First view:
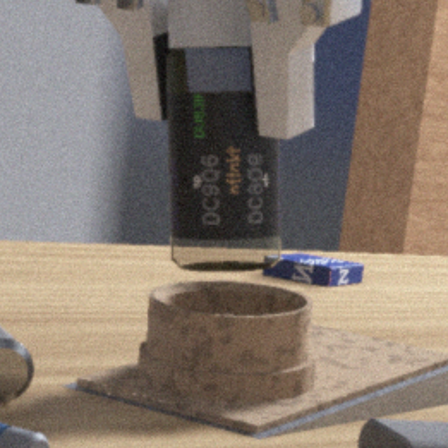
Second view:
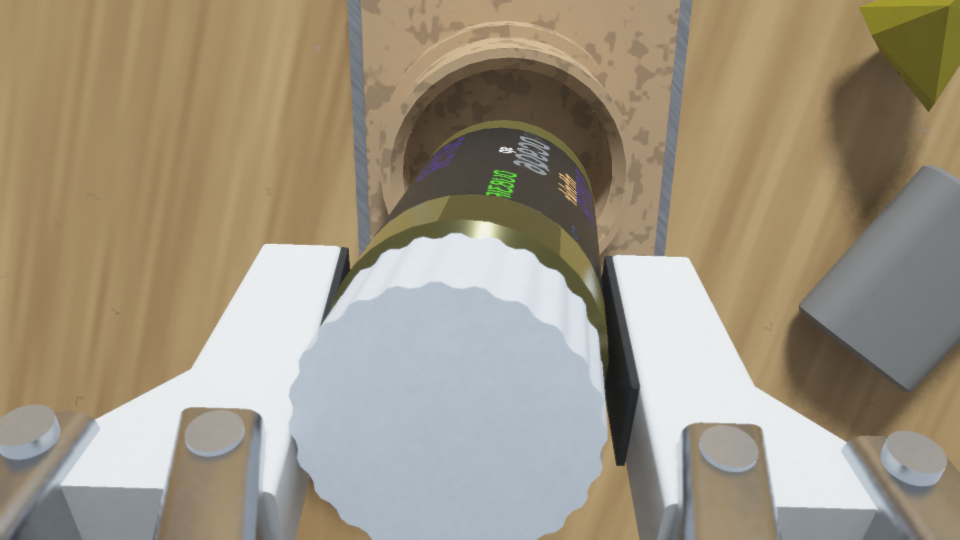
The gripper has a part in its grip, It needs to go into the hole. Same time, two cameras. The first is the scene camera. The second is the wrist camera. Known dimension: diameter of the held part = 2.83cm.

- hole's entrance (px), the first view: [231, 297]
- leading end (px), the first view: [225, 266]
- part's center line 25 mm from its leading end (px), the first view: [224, 168]
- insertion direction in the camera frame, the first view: [-0.05, 0.95, 0.30]
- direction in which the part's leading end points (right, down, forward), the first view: [0.01, 0.98, 0.22]
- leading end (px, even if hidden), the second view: [504, 205]
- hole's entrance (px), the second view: [507, 178]
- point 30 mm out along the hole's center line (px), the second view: [514, 240]
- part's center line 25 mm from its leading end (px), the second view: [490, 259]
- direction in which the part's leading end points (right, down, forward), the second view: [0.10, -0.35, 0.93]
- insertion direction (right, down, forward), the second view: [0.00, -0.38, 0.92]
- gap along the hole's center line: 8.4 mm
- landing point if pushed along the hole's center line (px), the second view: [503, 190]
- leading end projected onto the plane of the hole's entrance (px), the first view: [224, 298]

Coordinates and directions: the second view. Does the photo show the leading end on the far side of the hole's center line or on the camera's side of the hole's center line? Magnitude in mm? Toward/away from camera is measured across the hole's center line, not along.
2.1 mm to the far side

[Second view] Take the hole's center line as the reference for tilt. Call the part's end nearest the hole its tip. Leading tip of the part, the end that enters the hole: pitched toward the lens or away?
Away

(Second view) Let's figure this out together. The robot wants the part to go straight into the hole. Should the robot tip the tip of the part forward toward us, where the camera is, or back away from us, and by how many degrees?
Forward toward us, 2.4 degrees.

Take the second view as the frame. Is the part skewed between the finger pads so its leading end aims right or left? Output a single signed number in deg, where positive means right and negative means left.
5.8

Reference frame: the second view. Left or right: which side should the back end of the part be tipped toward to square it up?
Right

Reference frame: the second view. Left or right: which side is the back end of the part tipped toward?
Left
